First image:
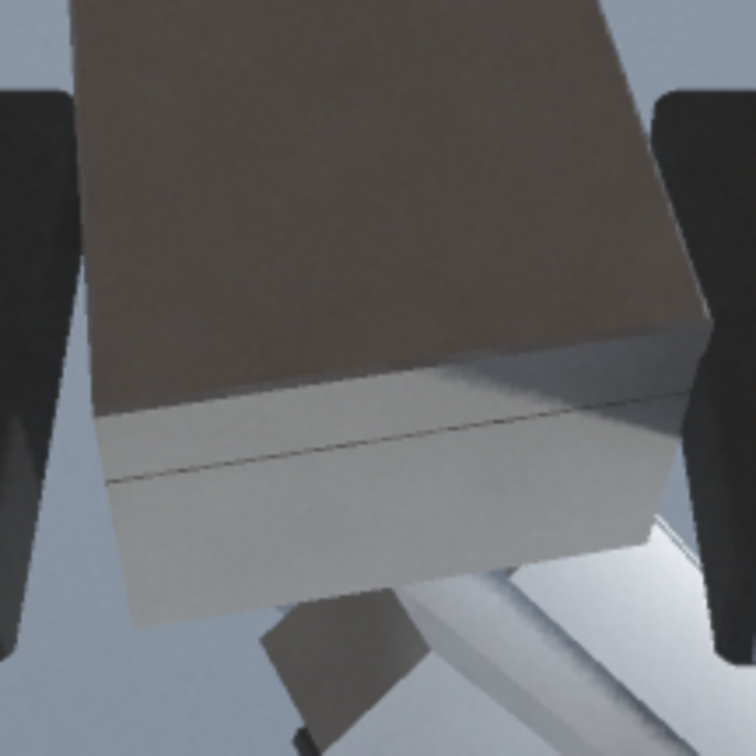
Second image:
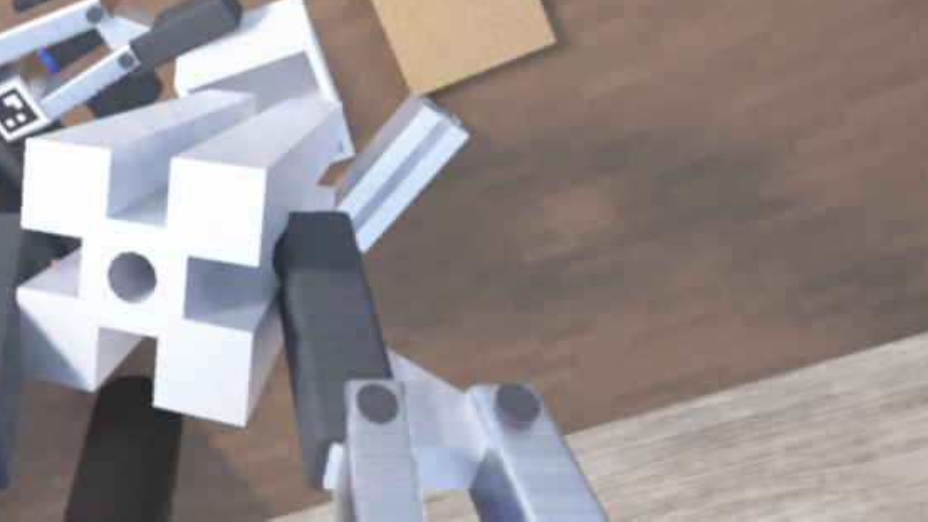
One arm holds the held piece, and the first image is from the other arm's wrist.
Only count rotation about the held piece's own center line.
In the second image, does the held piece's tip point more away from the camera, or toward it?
Away
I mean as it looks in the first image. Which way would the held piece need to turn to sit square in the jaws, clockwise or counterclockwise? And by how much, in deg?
5° clockwise
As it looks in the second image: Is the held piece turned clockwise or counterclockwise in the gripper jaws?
Clockwise
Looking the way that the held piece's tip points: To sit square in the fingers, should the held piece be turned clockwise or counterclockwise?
Counterclockwise
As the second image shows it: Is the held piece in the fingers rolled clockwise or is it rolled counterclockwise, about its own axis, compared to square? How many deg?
5° clockwise
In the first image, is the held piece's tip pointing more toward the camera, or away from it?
Toward
